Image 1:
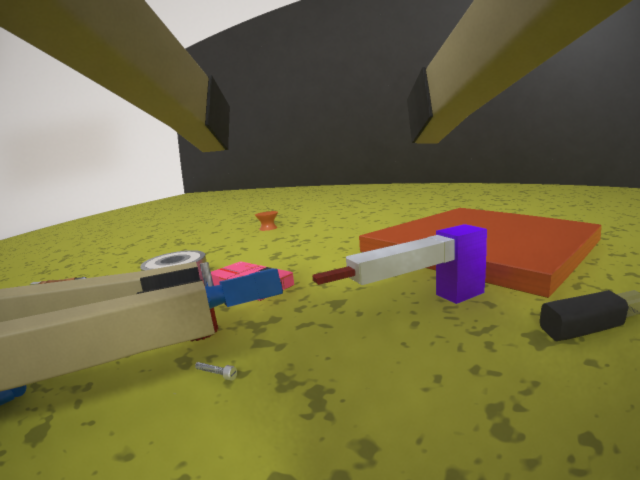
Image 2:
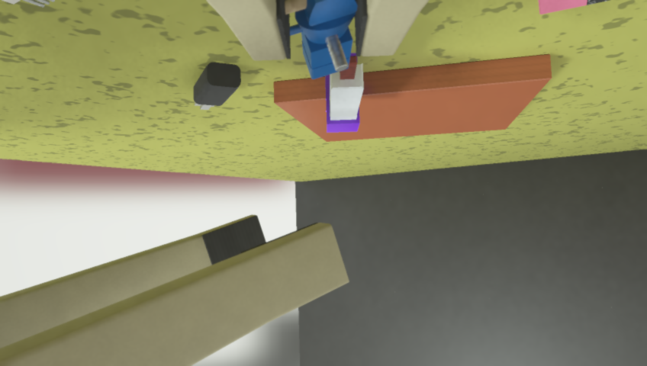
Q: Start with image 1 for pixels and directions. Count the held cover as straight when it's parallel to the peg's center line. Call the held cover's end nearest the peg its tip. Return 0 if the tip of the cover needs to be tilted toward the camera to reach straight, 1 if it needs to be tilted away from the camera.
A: 1
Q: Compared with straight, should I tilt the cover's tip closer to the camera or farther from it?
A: Farther from the camera.
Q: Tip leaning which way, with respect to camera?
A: Toward the camera.
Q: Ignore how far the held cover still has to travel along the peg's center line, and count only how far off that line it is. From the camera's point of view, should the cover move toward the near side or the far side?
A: Toward the far side.
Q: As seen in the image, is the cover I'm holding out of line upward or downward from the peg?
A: upward
